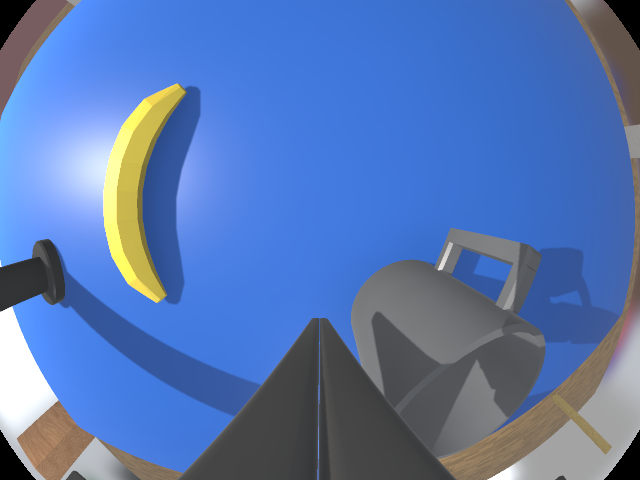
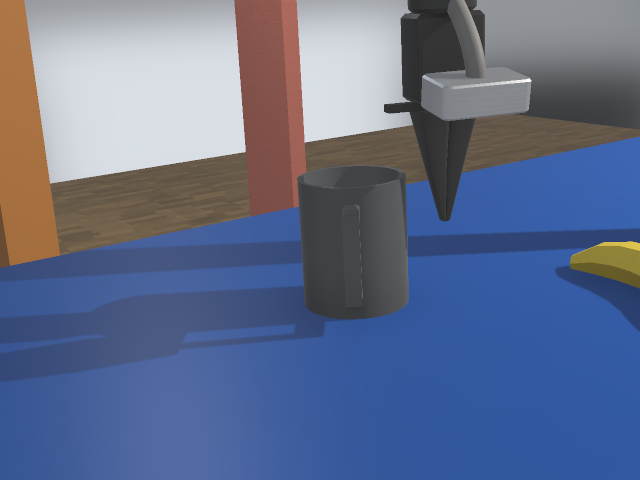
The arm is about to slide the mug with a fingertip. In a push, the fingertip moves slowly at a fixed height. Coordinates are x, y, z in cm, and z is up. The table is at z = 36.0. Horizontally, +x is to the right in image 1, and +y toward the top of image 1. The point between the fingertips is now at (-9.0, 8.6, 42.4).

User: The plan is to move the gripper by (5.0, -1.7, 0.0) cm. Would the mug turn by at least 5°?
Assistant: No.

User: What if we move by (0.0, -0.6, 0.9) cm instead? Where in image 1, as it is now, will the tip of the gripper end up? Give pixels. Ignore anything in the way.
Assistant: (319, 347)

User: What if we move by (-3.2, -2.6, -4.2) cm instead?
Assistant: (270, 325)
